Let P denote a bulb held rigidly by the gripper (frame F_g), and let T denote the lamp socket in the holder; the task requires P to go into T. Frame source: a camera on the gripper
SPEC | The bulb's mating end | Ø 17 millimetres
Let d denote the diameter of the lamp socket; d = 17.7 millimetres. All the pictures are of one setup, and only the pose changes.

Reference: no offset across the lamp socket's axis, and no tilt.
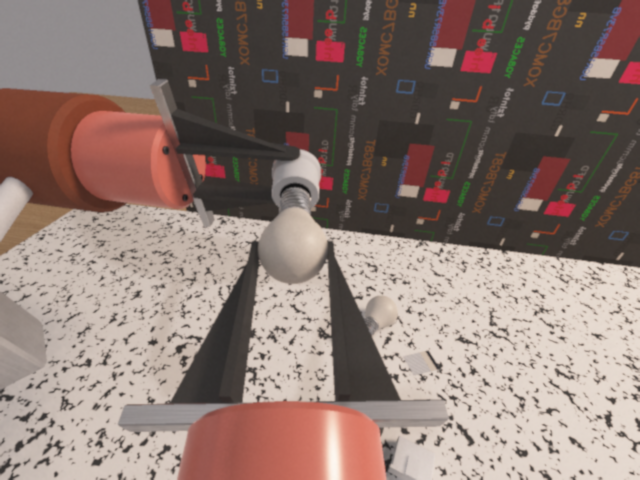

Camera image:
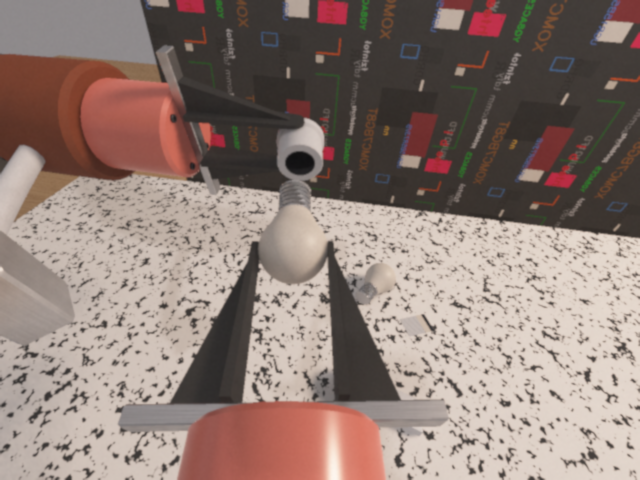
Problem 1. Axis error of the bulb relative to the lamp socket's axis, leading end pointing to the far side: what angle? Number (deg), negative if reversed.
-5.6
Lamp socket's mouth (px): [300, 163]
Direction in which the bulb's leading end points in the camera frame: [-0.01, -0.85, 0.53]

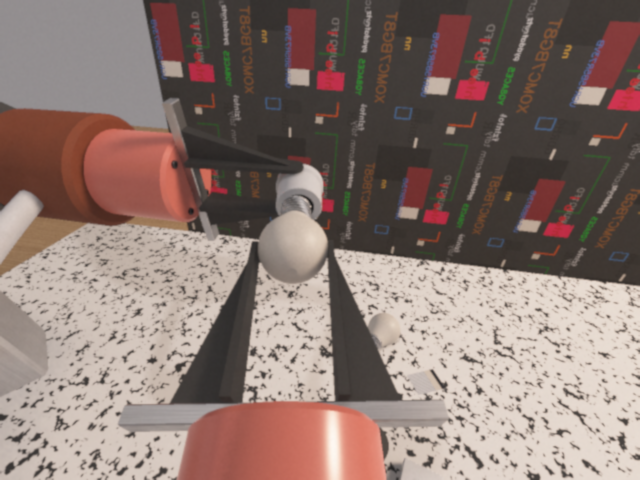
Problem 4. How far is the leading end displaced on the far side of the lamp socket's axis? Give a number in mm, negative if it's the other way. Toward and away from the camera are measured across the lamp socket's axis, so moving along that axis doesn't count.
-2
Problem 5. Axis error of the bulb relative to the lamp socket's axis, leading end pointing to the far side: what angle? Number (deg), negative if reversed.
5.1
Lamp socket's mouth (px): [298, 207]
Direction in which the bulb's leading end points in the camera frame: [-0.02, -0.61, 0.79]

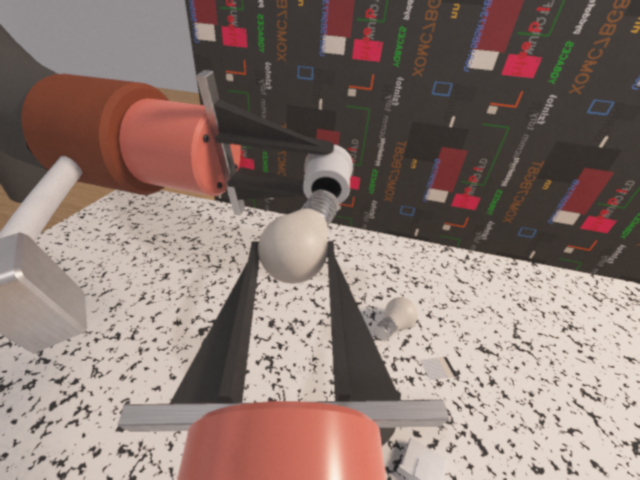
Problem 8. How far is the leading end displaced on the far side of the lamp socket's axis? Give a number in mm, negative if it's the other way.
0
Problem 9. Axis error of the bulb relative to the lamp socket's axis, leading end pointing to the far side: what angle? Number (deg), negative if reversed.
-1.8
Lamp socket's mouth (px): [326, 189]
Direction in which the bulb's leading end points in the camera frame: [0.42, -0.68, 0.60]

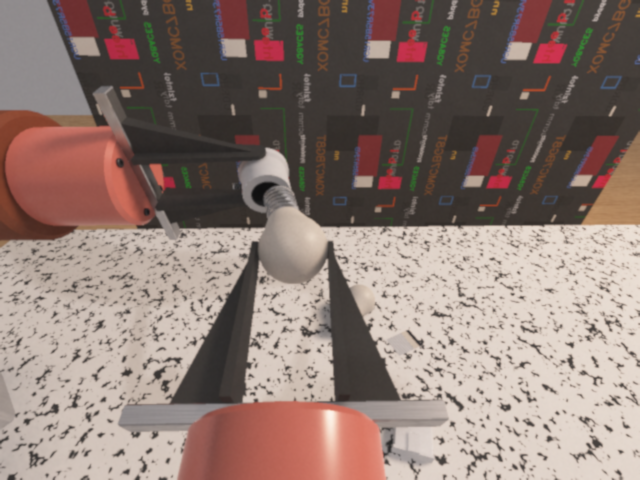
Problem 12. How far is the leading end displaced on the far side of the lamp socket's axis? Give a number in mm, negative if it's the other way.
0
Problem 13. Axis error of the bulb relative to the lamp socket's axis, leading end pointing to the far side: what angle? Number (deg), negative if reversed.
-4.2
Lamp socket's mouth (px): [267, 194]
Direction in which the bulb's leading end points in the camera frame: [-0.26, -0.75, 0.60]

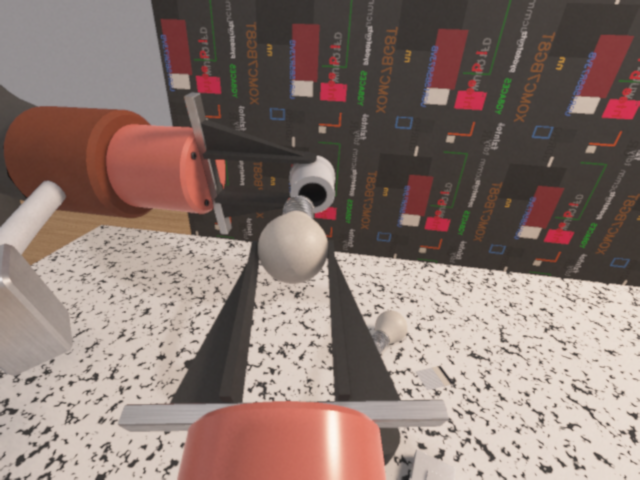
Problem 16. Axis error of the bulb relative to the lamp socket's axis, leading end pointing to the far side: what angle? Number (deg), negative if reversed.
2.6
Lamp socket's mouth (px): [312, 195]
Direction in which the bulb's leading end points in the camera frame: [0.03, -0.61, 0.79]

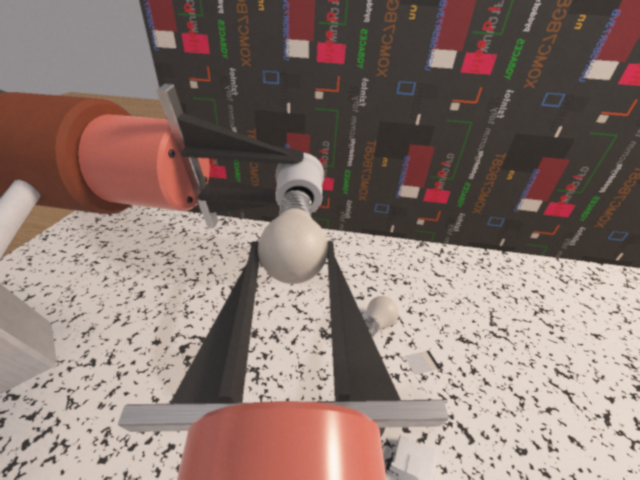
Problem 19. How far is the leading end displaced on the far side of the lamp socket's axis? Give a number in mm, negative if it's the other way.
0
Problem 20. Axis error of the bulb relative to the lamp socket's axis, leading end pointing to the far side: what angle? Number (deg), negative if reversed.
3.9
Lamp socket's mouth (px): [299, 198]
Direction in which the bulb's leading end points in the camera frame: [-0.01, -0.69, 0.73]

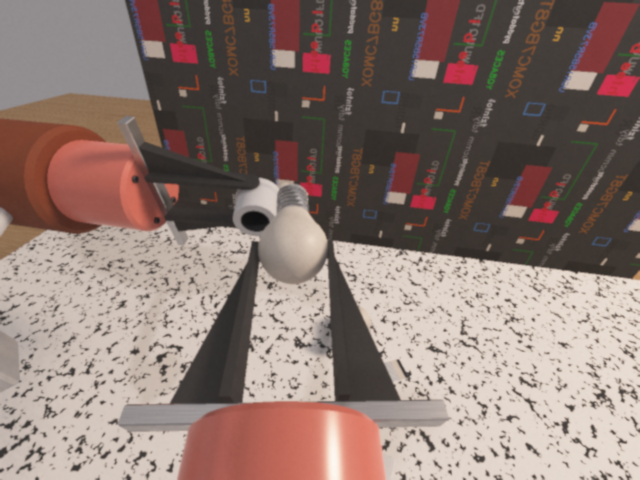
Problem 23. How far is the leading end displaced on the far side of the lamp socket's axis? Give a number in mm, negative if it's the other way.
-26
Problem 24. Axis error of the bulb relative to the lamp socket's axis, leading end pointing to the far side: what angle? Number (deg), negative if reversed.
-4.5
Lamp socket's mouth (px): [255, 221]
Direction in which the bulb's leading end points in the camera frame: [-0.06, -0.79, 0.61]
